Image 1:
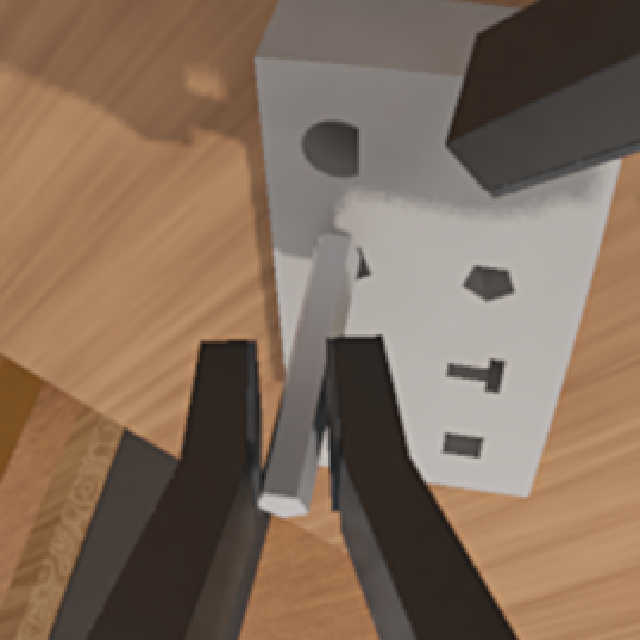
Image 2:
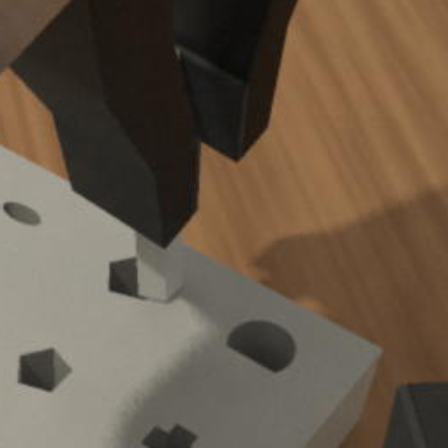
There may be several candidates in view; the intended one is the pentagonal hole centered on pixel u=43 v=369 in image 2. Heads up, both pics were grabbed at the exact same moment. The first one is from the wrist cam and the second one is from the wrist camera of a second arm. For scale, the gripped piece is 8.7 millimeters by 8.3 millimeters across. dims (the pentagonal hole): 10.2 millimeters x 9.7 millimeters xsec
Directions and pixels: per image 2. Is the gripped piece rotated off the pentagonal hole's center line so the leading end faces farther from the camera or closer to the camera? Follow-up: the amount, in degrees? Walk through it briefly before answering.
If it were straight, the gripped piece would be seen about 42° from end-on
It's seen about 44° from end-on
Its tail end leans 44 - 42 = 2° farther from the camera, so its leading end points closer to the camera
=> closer, 2°

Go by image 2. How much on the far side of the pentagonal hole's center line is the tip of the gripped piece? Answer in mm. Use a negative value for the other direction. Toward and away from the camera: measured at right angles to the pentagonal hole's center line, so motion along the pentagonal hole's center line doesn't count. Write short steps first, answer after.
Image 2: leading end at [158, 285], pentagonal hole at [43, 369]
Image 1: leading end at [337, 247], pentagonal hole at [489, 283]
Let g be the gap along the axis, d the offset away from image 2's camera, and s the offset to the right in image 2
s ≈ 21.1 mm
In image 2 it looks 14.8 mm out along the axis: 0.61 g + 0.79 d - 0.07 s = 14.8
In image 1 it looks -28.6 mm across the axis (right is positive): -0.82 d - 0.57 s = -28.6
Solving: g = 0.5 mm, d = 20.2 mm
=> 20.2

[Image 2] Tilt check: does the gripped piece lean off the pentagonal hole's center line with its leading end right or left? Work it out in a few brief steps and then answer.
Leading end at [158, 285]
10 mm back along its center line: [157, 247]
If it were straight, that would be at [161, 249]
The difference has a component of 4.3 px left
At about 5.48 px/mm, that's 4.3 / 5.48 = 0.8 mm
Its tail end leans asin(0.8 / 10) = 5° that way, so its leading end points right
=> right
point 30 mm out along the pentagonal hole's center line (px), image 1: [472, 416]
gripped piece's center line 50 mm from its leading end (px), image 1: [283, 492]
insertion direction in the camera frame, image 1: [0.23, -0.77, 0.59]
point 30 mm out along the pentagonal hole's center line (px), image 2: [37, 254]
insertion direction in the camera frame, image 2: [0.02, 0.59, 0.80]
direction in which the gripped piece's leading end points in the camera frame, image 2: [0.10, 0.62, 0.78]
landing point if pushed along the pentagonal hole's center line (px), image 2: [158, 287]
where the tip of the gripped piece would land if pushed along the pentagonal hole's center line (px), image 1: [337, 245]

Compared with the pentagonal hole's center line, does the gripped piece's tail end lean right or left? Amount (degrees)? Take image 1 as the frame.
right, 1°
